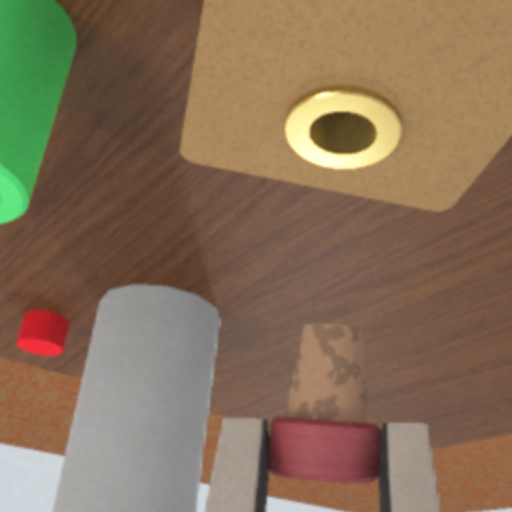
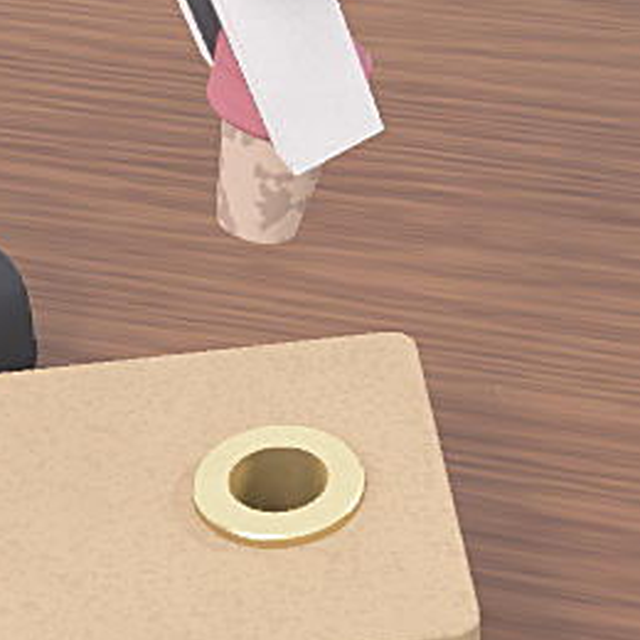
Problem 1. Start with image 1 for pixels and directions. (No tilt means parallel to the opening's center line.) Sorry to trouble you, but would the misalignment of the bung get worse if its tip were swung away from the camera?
No

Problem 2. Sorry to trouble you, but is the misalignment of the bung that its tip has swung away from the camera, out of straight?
No

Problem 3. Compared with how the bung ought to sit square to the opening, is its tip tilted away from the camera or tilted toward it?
Toward it
